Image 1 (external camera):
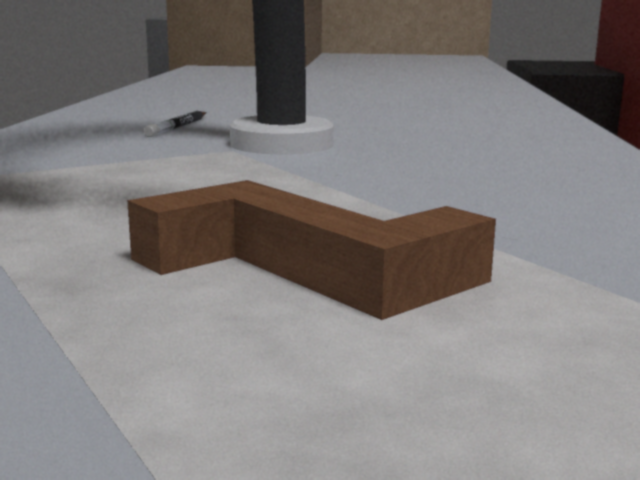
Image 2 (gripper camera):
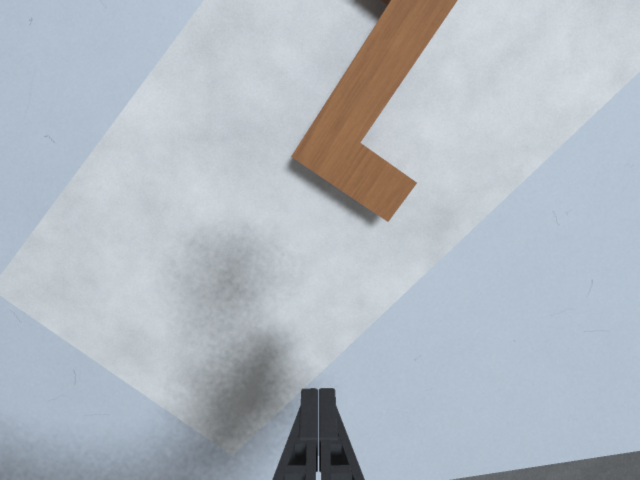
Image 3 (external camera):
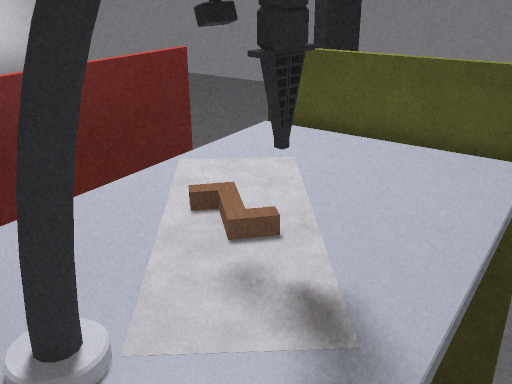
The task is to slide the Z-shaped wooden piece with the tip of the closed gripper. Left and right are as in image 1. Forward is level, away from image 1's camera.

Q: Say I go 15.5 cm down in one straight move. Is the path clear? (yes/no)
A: no
